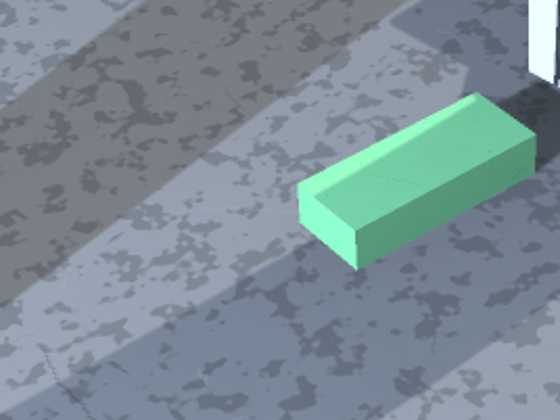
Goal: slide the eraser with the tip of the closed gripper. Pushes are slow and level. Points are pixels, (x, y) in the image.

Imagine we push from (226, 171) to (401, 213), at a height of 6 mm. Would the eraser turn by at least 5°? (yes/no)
yes
